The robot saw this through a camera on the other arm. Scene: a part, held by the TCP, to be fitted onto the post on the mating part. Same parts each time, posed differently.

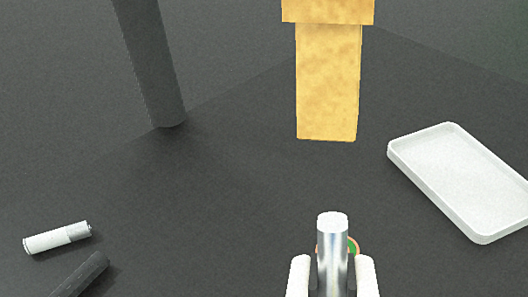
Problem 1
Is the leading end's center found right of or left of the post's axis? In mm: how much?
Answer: left, 1 mm
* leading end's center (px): (329, 128)
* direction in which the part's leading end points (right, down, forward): [-0.02, 0.88, 0.48]

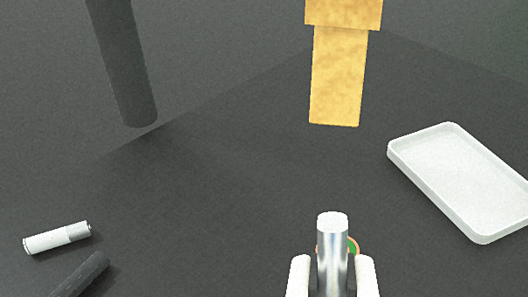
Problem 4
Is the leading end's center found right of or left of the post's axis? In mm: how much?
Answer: 0 mm
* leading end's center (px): (333, 115)
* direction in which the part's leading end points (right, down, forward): [-0.08, 0.87, 0.48]

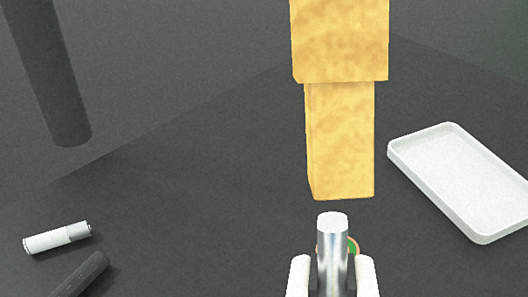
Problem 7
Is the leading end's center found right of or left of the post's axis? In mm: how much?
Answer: right, 1 mm
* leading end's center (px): (338, 187)
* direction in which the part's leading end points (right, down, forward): [0.02, 0.94, 0.34]

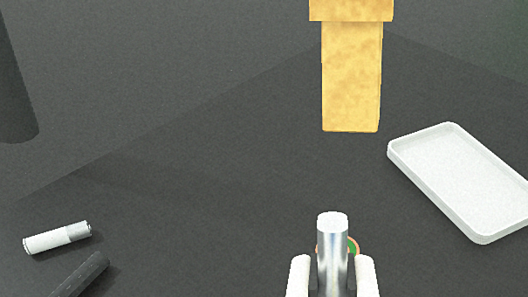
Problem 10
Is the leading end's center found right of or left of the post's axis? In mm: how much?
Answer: right, 4 mm
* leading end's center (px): (352, 123)
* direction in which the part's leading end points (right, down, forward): [0.00, 0.92, 0.40]

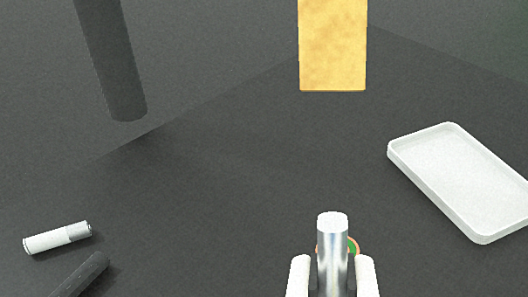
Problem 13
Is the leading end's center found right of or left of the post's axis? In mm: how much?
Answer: 0 mm
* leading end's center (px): (332, 84)
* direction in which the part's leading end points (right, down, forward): [0.00, 0.92, 0.40]

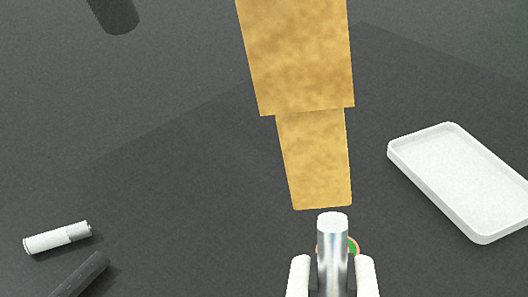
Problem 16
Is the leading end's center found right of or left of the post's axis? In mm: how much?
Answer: left, 2 mm
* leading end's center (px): (322, 184)
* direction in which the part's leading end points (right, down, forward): [0.10, 0.76, 0.64]
